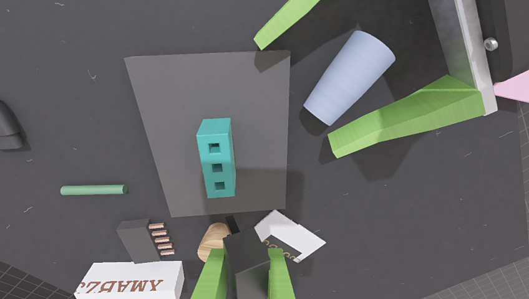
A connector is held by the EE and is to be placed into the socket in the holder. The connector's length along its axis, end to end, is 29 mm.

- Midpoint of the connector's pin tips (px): (230, 236)
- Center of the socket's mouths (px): (217, 168)
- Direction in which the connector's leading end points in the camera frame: [-0.40, -0.47, 0.79]
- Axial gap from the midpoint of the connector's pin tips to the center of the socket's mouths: 26.3 mm
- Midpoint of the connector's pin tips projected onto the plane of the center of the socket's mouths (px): (232, 200)
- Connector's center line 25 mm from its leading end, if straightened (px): (227, 289)

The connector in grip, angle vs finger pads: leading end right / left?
Left

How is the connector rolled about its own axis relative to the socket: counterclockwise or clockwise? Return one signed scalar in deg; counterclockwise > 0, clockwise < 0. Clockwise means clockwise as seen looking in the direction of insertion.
-2.0

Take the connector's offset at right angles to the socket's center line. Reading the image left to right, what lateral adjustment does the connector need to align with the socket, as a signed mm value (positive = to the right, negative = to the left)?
-10.3 mm

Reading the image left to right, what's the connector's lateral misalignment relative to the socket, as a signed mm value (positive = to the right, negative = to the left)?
+10.3 mm

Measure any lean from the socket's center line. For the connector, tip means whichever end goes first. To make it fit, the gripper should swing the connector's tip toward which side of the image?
Right

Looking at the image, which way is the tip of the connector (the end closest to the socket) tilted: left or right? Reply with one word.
left

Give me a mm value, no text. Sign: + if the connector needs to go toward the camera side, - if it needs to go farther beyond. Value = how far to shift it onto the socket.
20.8

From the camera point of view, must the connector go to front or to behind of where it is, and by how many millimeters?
To front, 20.8 mm

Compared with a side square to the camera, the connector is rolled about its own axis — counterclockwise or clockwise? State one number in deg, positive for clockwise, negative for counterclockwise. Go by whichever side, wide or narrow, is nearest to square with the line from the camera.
10.5
